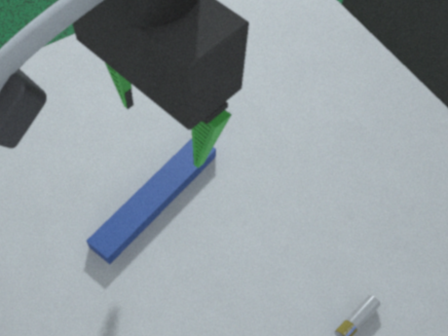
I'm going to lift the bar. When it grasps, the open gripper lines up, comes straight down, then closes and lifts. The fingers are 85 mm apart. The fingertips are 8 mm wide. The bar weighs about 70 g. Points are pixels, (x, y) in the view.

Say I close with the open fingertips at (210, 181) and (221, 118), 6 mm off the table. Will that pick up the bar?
No.
